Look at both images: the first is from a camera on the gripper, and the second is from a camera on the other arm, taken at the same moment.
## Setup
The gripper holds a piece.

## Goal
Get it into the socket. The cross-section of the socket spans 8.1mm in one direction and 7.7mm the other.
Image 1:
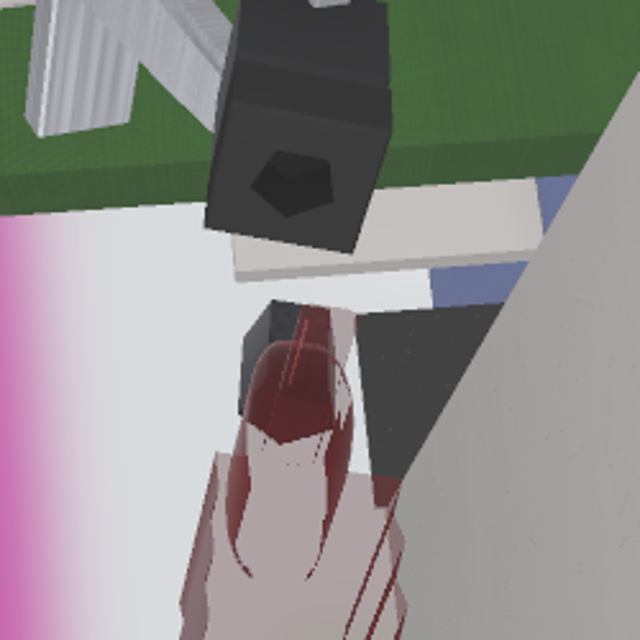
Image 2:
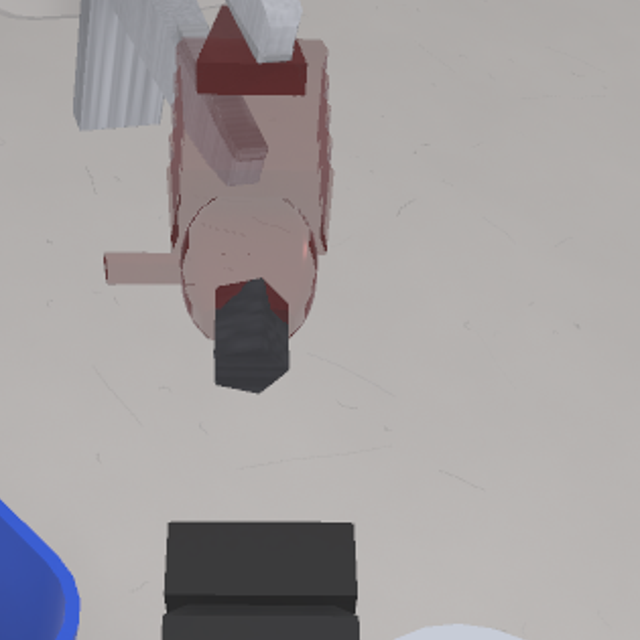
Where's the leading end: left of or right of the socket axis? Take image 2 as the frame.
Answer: Left
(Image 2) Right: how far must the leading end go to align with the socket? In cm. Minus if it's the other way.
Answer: 0.1
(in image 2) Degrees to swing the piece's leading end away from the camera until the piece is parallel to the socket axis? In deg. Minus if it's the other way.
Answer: 0
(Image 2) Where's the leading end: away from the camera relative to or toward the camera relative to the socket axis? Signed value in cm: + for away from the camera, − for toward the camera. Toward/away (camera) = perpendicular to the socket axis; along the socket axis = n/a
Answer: 0.0
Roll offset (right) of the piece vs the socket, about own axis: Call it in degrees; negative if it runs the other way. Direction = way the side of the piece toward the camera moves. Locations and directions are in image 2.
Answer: 1
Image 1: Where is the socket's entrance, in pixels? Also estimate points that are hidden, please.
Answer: x=294, y=183
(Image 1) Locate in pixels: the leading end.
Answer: x=292, y=331
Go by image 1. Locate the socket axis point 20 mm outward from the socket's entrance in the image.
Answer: x=289, y=332
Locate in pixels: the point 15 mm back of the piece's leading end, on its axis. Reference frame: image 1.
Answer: x=287, y=470
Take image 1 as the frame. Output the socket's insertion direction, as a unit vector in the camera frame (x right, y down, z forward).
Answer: [0.04, -0.69, 0.72]
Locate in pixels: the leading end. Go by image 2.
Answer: x=247, y=371
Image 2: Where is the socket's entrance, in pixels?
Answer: x=260, y=561
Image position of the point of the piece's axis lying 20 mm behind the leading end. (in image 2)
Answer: x=249, y=226
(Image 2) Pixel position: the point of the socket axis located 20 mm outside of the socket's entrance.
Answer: x=261, y=381
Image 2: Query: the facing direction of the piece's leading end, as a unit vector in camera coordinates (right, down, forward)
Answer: [-0.01, 0.82, -0.58]
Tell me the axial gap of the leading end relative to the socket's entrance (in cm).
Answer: 2.1 cm
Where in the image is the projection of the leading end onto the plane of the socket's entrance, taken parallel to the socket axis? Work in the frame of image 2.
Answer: x=245, y=561
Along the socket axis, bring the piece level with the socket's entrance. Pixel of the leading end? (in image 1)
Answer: x=298, y=172
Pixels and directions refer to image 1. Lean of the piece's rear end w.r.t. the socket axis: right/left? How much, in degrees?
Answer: 0°
